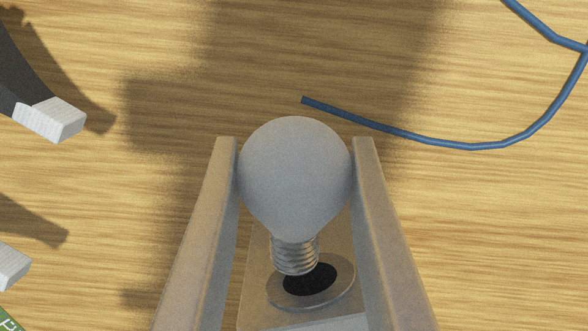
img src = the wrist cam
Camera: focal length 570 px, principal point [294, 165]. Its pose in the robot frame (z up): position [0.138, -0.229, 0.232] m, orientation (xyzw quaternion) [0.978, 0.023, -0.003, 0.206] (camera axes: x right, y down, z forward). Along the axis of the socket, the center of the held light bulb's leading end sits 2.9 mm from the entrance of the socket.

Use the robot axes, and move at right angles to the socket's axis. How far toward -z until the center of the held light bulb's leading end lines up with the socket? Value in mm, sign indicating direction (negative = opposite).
-9.3
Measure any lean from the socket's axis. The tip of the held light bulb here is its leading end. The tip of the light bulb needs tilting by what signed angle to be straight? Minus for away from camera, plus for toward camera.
+18°
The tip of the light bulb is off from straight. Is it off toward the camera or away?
away
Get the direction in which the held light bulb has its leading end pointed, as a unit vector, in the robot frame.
[0.04, -0.96, -0.27]
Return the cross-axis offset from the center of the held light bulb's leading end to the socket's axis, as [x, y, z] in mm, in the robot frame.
[4.4, 1.2, 9.3]
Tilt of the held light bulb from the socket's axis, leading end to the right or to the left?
Left
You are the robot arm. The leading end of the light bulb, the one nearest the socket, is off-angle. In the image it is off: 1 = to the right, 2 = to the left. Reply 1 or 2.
2
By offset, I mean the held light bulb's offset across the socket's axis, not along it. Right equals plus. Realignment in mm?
3.2 mm
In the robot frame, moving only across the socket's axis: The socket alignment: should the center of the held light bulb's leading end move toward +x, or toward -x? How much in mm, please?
4.4 mm +x
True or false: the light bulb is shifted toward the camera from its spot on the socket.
False
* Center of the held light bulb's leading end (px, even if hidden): [294, 258]
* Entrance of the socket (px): [309, 278]
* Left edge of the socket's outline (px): [282, 285]
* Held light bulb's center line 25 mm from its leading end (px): [294, 205]
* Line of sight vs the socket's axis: 56°
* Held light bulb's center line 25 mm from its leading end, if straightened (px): [277, 194]
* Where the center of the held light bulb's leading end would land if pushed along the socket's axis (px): [296, 265]
